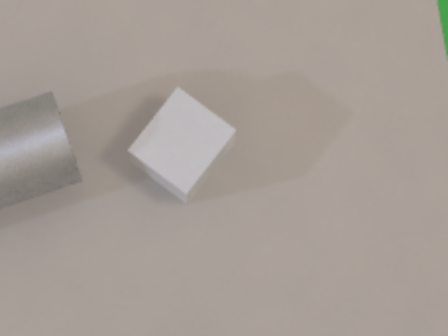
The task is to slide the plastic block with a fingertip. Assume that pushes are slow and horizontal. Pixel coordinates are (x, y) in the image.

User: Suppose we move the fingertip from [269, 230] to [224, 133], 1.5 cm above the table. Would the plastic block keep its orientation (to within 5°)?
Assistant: No
